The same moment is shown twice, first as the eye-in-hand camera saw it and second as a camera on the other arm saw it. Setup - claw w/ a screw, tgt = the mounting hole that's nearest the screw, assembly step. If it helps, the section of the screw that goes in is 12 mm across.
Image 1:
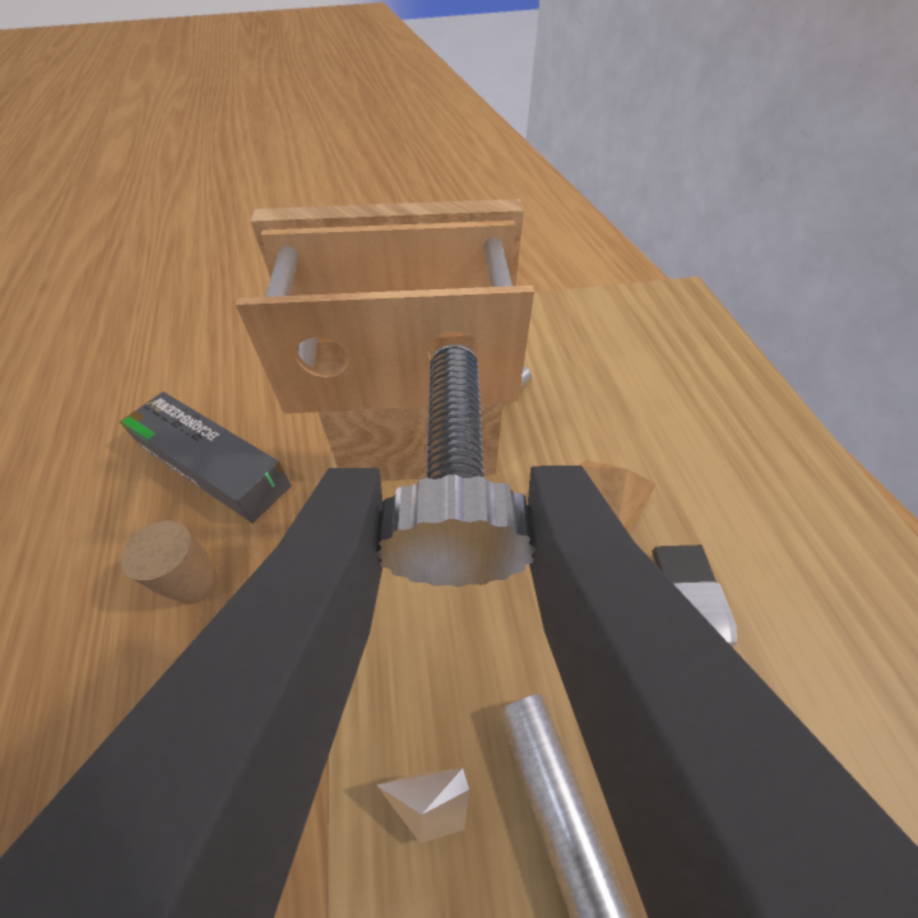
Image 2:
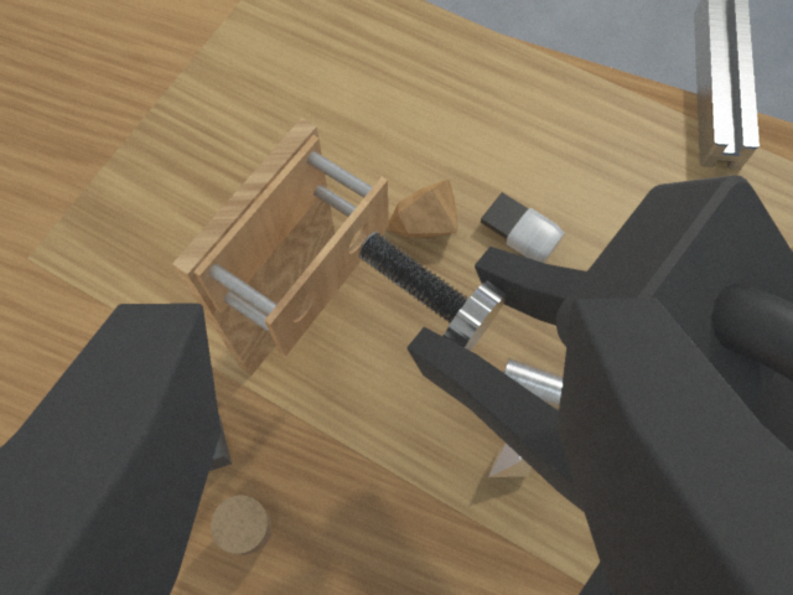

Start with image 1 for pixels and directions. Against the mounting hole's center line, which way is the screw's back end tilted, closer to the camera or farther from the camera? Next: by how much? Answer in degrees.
1° farther
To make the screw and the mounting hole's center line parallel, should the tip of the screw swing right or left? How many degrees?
3° left
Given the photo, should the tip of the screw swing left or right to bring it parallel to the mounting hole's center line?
Left
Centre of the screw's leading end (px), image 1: (453, 361)
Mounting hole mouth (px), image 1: (453, 351)
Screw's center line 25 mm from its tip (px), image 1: (454, 442)
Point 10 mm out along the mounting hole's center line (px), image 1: (455, 379)
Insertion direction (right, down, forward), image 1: [-0.06, -0.80, 0.60]
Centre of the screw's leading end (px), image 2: (367, 244)
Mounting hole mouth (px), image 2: (358, 238)
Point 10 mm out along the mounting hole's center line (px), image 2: (381, 253)
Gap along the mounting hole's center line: 4 mm
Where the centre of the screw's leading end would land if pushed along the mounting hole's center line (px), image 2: (358, 238)
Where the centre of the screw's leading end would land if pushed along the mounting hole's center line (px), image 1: (453, 351)
